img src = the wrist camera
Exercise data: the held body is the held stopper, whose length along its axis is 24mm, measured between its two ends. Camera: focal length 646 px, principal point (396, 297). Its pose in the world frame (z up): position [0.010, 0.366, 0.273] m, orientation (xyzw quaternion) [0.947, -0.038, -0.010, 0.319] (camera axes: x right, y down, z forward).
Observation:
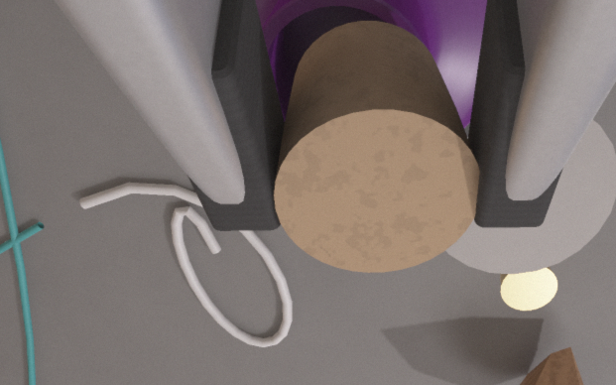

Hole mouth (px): (341, 90)
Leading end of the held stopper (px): (367, 92)
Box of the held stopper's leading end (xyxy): [293, 20, 439, 153]
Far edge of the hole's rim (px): (332, 161)
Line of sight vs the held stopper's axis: 31 degrees
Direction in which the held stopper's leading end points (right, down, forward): [-0.09, -0.75, 0.66]
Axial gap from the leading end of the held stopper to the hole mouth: 4.8 mm
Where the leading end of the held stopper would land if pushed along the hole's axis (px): (368, 81)
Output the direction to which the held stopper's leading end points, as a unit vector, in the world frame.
[-0.07, 0.20, -0.98]
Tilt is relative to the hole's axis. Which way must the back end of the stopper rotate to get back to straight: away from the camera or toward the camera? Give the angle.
Toward the camera, 10°
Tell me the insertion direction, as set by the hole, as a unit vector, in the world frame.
[0.00, 0.00, -1.00]
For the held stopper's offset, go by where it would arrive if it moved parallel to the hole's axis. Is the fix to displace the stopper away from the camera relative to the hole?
Yes
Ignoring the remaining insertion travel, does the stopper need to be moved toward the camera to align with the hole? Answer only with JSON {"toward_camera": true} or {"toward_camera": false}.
{"toward_camera": false}
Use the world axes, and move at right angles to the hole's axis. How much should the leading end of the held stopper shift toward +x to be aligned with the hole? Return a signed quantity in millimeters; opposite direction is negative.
-4.3
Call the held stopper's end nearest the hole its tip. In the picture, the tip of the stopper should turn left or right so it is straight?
right
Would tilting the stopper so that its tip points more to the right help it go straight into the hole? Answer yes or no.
yes
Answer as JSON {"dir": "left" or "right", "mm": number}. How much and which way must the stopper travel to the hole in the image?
{"dir": "left", "mm": 3.9}
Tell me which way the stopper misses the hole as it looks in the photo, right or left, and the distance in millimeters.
Right, 3.9 millimeters
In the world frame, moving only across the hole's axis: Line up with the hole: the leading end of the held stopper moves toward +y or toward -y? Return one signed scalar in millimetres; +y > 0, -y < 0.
-0.9
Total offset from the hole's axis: 4.4 mm
